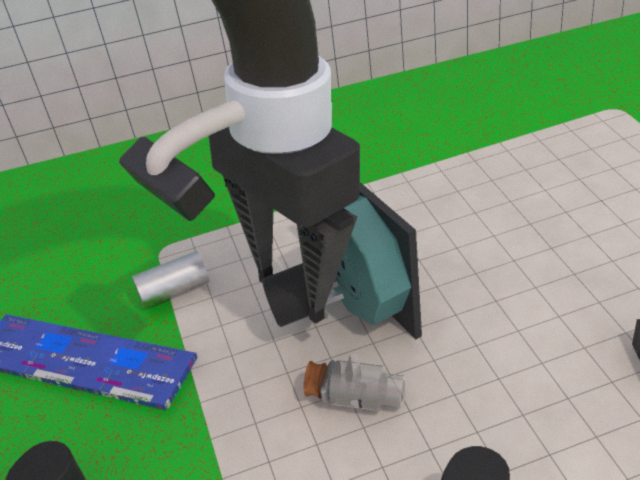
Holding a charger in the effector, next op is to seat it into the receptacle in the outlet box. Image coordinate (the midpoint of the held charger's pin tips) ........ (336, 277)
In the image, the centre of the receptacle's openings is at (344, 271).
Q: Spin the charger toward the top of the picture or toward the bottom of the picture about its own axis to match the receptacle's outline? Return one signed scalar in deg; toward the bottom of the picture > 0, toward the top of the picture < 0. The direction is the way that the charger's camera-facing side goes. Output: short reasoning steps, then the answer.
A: Across its tip, its midline runs from (331, 264) to (341, 289)
Matched to the receptacle, that would run from (332, 267) to (340, 287)
So it's rolled about 19° toward the top of the picture
So: 19
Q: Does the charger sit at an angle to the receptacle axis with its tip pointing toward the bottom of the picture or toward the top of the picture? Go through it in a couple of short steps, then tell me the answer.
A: Tip at (336, 277)
50 mm back along its center line: (275, 301)
If it were straight, that would be at (280, 306)
The difference has a component of 6.6 px toward the top of the picture
At about 1.32 px/mm, that's 6.6 / 1.32 = 5.0 mm
Its back end leans asin(5.0 / 50) = 6° that way, so its tip points toward the bottom of the picture
So: Down
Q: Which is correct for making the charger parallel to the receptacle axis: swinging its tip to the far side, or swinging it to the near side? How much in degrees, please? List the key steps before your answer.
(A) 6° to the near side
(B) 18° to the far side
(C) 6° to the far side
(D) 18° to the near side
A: If it were straight, the charger would be seen about 71° from end-on
It's seen about 89° from end-on
Its back end leans 89 - 71 = 18° to the far side, so its tip points to the near side
So: B
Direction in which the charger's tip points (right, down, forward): [0.93, -0.36, 0.02]
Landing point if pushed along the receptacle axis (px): (341, 274)
